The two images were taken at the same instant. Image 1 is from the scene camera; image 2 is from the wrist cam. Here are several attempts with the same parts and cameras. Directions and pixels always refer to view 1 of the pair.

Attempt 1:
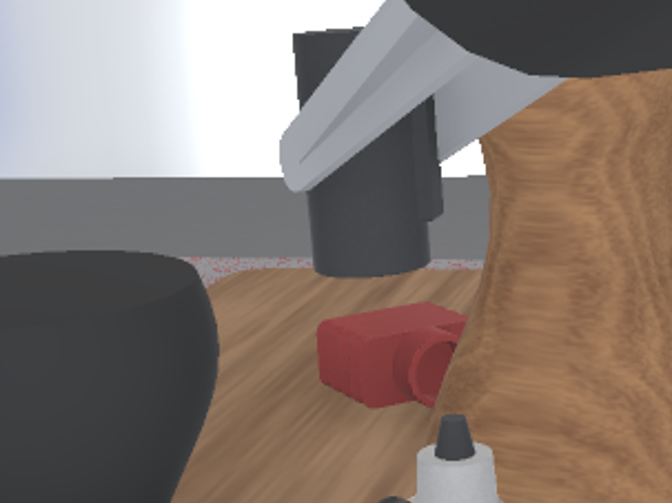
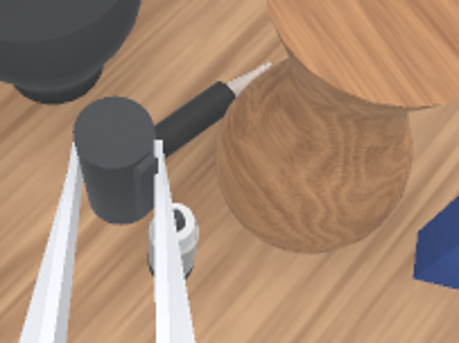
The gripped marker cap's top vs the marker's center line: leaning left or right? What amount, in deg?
left, 1°
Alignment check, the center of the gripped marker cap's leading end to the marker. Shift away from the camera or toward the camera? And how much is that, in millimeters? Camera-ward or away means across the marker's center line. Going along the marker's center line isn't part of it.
away, 11.1 mm
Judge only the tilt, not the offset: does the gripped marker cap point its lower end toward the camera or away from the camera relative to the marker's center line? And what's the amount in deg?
toward, 1°

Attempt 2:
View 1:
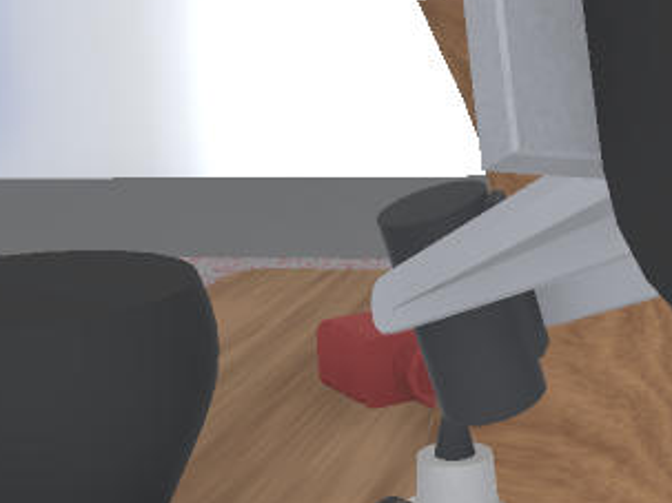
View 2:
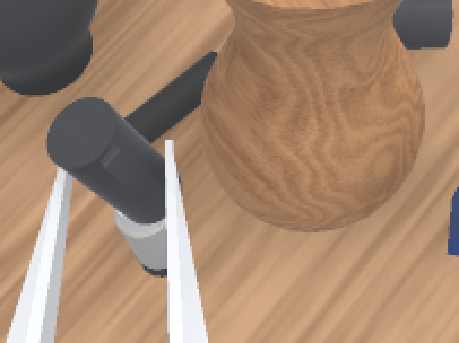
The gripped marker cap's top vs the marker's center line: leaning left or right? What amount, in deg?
left, 15°
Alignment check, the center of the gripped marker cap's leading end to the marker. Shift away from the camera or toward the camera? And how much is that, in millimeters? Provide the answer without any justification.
toward, 0.7 mm
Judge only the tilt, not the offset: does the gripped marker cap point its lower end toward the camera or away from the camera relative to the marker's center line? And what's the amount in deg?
away, 7°

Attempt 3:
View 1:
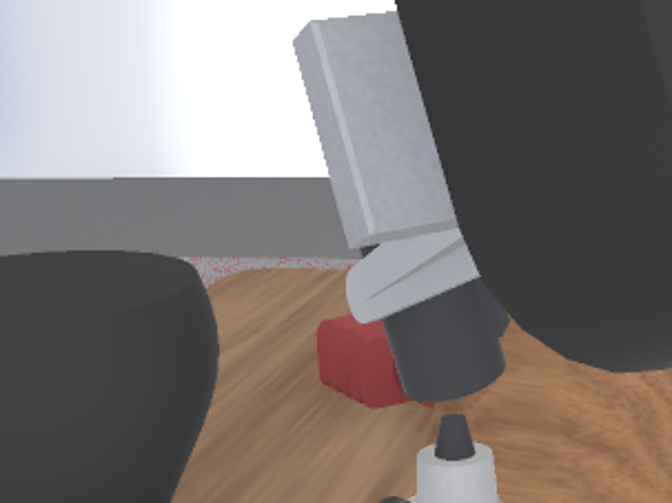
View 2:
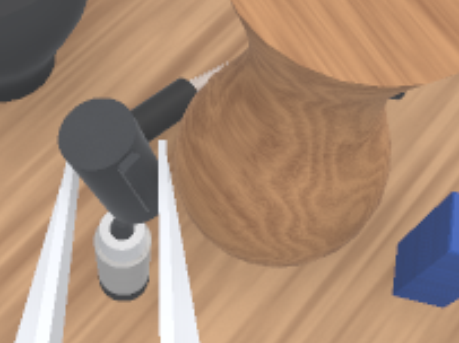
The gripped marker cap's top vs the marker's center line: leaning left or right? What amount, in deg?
left, 13°
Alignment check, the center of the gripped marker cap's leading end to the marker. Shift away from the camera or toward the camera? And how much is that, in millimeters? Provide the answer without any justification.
toward, 7.6 mm
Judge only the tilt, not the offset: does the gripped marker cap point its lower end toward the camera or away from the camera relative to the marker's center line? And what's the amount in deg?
away, 8°

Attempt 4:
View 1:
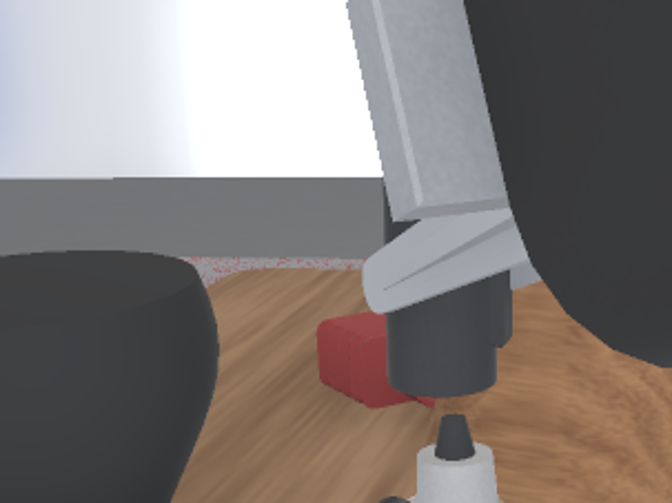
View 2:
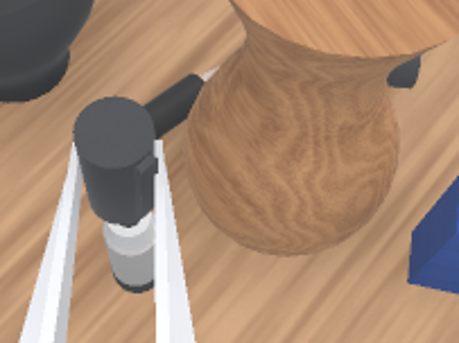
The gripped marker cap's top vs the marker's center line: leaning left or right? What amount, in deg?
right, 2°
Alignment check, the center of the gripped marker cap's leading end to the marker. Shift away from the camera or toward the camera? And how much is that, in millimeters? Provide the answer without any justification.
toward, 0.7 mm
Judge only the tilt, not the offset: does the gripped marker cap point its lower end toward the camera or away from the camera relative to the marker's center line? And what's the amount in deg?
away, 1°
